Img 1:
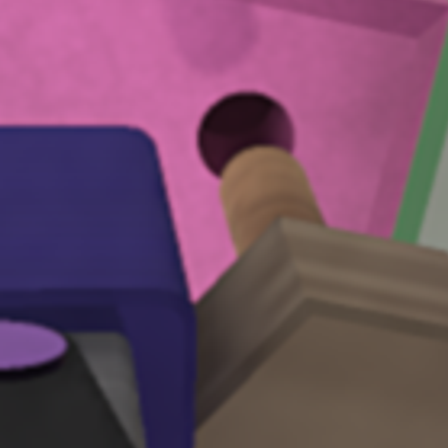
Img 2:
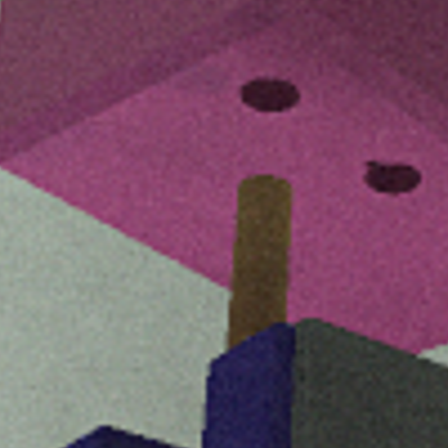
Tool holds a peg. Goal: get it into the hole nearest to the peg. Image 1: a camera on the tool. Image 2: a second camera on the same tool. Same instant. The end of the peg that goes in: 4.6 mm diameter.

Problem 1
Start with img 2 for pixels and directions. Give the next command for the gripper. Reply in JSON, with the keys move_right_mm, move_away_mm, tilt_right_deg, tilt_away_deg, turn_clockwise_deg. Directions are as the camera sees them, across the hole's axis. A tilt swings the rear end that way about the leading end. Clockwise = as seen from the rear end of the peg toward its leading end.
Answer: {"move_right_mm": -0.1, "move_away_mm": 0.0, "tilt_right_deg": 0, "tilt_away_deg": 0, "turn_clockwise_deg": 0}
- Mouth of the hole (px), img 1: [245, 138]
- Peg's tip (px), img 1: [264, 190]
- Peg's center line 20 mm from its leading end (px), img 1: [306, 313]
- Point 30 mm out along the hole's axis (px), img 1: [304, 313]
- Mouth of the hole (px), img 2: [269, 95]
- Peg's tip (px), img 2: [265, 189]
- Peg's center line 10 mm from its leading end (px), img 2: [258, 296]
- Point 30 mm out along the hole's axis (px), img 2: [249, 417]
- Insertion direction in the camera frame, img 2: [0.00, -0.81, 0.58]
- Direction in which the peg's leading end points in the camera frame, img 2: [0.00, -0.81, 0.58]
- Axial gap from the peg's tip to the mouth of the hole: 9.7 mm
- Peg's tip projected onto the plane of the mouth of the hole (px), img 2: [271, 95]
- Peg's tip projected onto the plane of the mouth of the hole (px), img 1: [247, 140]
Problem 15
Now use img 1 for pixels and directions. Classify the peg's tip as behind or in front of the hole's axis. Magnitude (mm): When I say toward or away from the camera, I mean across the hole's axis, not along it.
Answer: Behind, 0.1 mm
